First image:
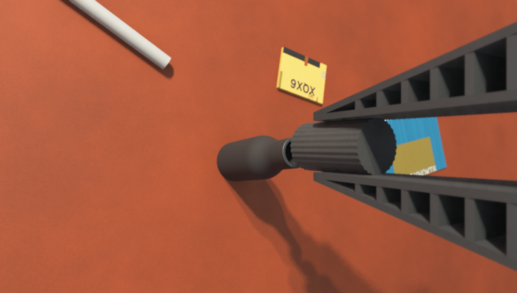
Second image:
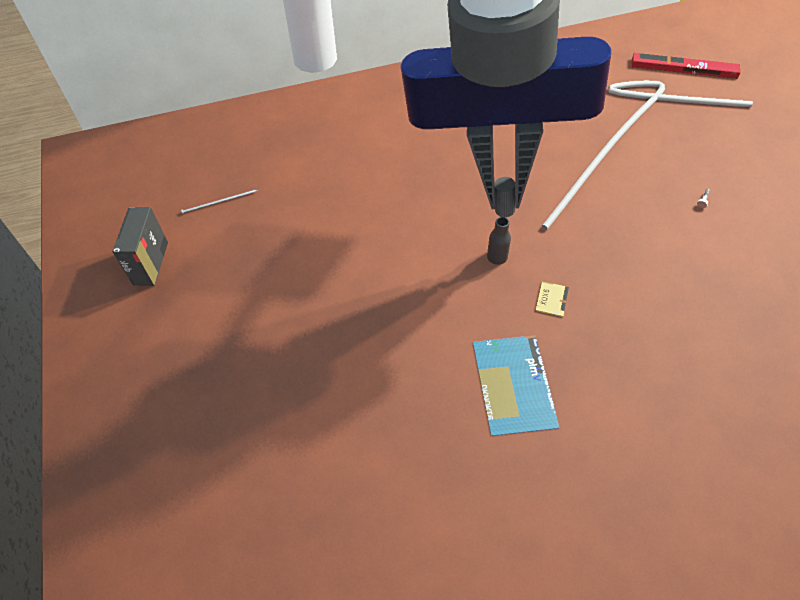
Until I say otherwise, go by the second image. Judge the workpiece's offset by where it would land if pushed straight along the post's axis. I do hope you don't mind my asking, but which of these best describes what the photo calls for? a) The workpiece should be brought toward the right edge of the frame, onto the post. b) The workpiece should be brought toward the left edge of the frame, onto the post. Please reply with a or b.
b

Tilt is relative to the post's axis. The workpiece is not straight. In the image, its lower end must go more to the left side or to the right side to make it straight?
left

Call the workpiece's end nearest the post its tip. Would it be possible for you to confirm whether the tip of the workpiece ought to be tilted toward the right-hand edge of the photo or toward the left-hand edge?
It ought to be tilted toward the left-hand edge.

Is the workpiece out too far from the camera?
Yes
